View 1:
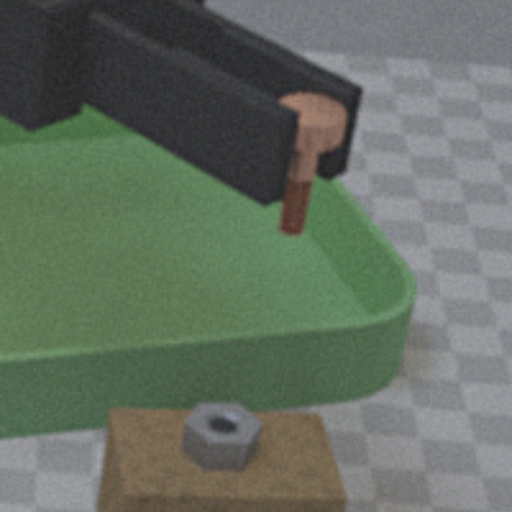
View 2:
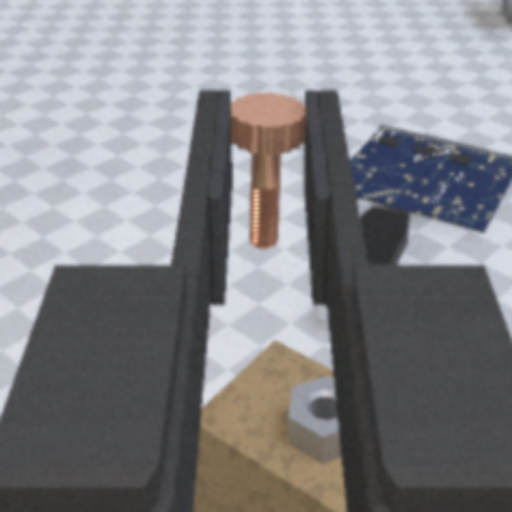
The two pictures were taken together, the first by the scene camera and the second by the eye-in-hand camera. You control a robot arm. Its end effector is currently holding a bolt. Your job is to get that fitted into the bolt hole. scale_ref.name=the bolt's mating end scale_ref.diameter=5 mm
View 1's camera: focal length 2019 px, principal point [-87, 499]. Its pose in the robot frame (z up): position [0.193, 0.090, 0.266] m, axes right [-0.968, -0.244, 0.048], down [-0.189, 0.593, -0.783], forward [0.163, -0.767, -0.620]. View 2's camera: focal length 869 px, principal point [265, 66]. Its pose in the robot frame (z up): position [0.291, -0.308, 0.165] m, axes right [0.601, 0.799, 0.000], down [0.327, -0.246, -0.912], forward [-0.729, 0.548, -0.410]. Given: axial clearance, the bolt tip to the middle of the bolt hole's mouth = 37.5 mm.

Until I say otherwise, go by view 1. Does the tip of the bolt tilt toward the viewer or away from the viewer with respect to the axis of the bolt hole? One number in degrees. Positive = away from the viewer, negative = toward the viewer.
2
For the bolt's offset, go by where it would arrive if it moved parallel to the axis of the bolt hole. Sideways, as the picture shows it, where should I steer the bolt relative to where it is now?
Further left
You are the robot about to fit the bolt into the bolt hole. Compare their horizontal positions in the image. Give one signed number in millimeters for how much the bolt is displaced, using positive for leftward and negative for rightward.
-6 mm
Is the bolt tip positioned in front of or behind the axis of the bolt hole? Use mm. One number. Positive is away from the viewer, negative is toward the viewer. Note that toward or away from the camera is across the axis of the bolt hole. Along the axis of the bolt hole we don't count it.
10
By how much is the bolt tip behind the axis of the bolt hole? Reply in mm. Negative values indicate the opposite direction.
10
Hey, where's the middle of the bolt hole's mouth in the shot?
[223, 422]
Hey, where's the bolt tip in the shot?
[290, 229]
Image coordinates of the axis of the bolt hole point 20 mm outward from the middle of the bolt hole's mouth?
[239, 334]
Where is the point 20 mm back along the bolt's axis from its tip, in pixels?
[307, 132]
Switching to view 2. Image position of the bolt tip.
[263, 241]
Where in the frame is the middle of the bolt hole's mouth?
[325, 404]
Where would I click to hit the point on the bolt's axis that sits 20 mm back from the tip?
[267, 133]
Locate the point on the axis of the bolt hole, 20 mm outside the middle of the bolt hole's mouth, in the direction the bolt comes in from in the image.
[328, 318]
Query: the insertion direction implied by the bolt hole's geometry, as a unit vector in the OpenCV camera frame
[0.00, 0.91, 0.41]
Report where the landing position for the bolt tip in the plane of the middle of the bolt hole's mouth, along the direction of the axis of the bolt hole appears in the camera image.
[263, 411]
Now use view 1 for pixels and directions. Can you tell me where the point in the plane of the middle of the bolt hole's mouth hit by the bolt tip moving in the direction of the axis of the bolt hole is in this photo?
[258, 398]
